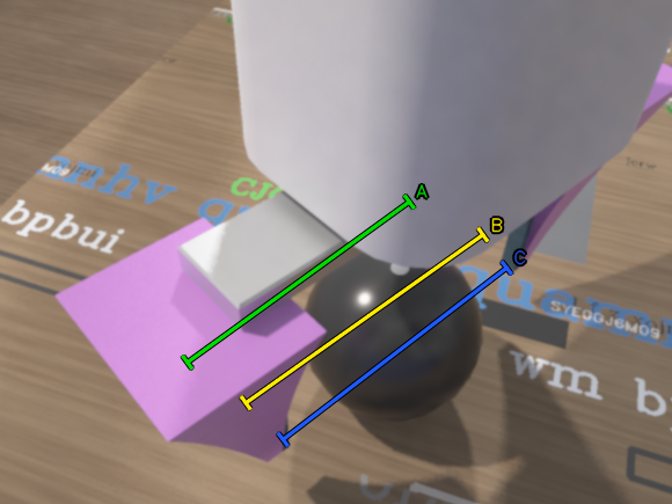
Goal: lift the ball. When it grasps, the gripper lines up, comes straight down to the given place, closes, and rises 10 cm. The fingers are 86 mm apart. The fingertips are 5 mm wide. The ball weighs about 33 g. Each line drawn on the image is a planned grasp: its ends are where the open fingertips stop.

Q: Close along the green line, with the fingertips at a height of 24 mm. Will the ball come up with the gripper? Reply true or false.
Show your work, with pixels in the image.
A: Open fingertips: (187, 362) and (409, 201)
Way in: clear.
Between the pads: nothing. They close 2 mm to the side of it.
Answer: false
